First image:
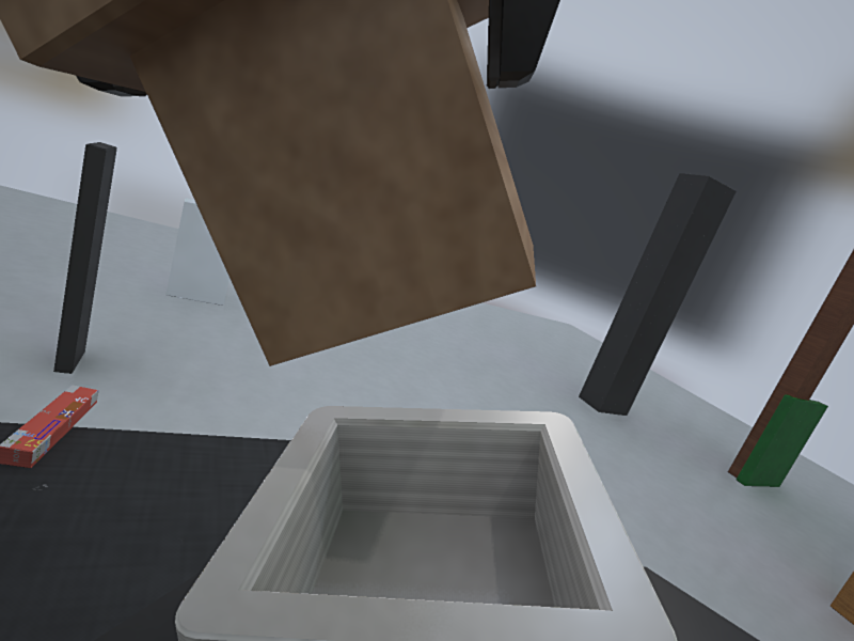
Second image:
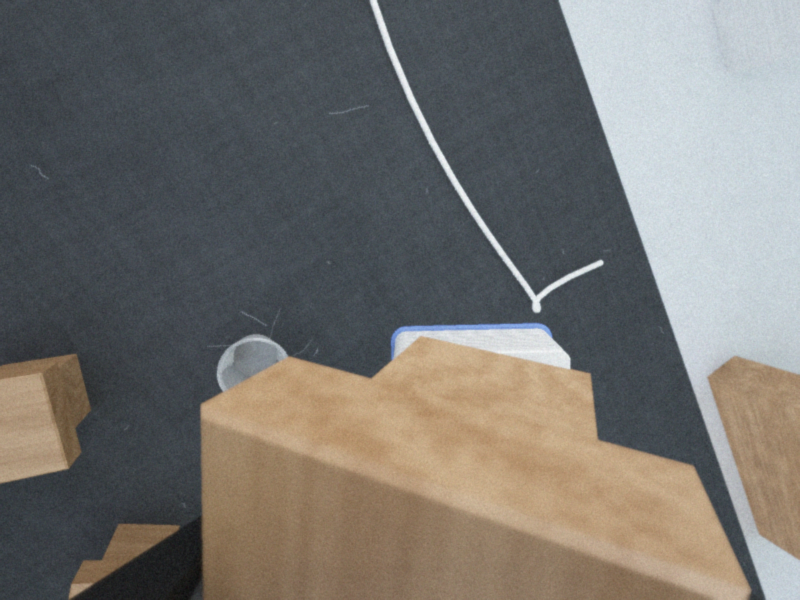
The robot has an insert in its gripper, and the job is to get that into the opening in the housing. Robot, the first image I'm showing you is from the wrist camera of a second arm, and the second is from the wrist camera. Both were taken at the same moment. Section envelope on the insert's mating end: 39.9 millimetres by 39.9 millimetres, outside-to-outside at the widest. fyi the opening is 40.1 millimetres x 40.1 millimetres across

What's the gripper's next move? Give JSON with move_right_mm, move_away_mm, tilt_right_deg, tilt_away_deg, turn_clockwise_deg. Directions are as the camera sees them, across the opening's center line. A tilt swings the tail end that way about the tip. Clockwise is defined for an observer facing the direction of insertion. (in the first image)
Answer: {"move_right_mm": 1.3, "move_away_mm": -17.0, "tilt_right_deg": 19, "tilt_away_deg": -3, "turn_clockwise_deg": -8}

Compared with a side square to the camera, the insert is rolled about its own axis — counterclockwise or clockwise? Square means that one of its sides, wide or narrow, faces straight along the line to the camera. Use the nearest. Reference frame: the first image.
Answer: Clockwise

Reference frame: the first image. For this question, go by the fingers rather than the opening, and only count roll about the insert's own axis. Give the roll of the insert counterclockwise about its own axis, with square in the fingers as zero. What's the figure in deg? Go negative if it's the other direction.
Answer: -7.2
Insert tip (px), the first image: (422, 295)
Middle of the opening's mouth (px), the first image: (431, 485)
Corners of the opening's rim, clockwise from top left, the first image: (337, 420), (540, 426), (600, 602), (250, 583)
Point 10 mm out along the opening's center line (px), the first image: (431, 427)
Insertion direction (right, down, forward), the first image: [0.00, 0.96, 0.27]
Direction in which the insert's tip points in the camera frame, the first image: [0.34, 0.92, 0.20]
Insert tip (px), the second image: (487, 428)
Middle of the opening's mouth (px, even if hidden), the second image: (480, 432)
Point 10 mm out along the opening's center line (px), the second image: (485, 450)
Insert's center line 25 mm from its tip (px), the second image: (464, 488)
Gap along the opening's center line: 26.4 mm
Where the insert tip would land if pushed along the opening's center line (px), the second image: (472, 383)
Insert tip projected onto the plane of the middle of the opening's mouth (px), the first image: (423, 431)

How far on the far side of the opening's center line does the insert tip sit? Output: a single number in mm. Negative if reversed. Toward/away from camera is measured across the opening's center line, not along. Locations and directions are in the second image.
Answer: -17.0

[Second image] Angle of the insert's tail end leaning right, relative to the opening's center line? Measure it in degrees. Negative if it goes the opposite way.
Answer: -18.3

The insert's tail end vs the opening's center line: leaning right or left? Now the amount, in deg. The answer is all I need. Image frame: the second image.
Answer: 18.3° left
